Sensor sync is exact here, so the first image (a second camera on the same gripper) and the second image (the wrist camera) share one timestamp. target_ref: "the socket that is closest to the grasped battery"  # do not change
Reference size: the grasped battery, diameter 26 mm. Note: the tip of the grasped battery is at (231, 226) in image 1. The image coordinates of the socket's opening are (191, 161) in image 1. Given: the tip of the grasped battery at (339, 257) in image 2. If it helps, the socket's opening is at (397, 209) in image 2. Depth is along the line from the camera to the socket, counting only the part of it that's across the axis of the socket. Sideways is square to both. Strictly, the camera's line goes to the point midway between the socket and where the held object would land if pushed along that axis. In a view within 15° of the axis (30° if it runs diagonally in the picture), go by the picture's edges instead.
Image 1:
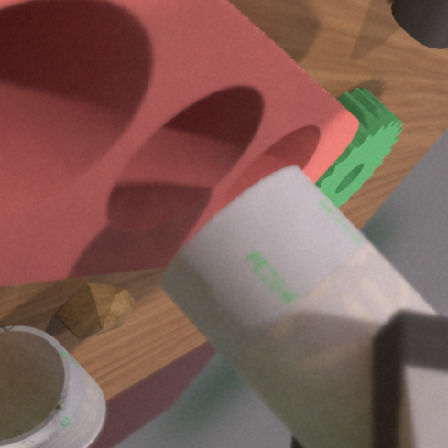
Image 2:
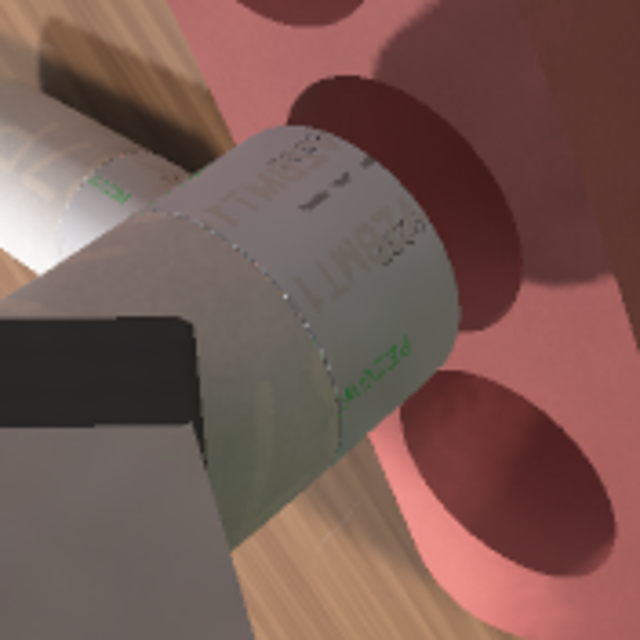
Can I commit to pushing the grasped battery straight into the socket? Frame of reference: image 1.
Not yet. Swing the grasped battery's tail end 2 degrees right and 4 degrees toward the camera, pivoting on its tip. Shift the grasped battery 2.5 mm right and 2.5 mm toward the camera. Then push it straight in.

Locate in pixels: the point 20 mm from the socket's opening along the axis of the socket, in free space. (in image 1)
(287, 257)

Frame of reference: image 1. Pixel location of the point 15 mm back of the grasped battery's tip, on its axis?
(301, 302)

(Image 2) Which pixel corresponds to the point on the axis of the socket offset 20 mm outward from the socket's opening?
(249, 333)

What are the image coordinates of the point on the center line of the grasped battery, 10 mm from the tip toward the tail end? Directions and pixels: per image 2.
(261, 318)

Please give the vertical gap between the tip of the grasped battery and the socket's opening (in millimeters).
10.5

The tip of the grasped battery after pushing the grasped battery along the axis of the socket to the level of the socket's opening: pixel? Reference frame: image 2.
(414, 193)

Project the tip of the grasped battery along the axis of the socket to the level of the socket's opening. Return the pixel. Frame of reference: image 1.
(183, 178)
